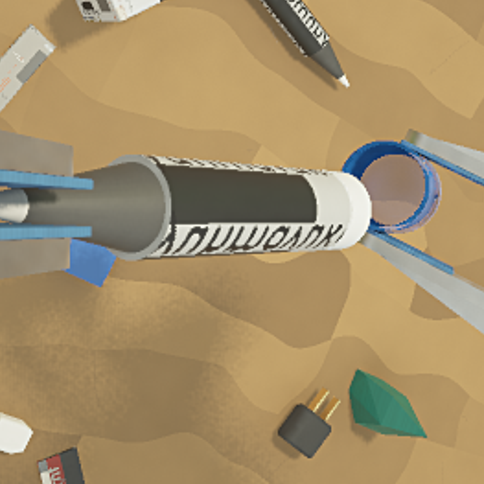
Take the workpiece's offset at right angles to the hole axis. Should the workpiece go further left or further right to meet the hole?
right

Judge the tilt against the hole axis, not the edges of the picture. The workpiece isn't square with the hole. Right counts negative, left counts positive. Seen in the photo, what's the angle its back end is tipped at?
21.1°

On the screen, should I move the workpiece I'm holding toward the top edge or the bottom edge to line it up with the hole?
top
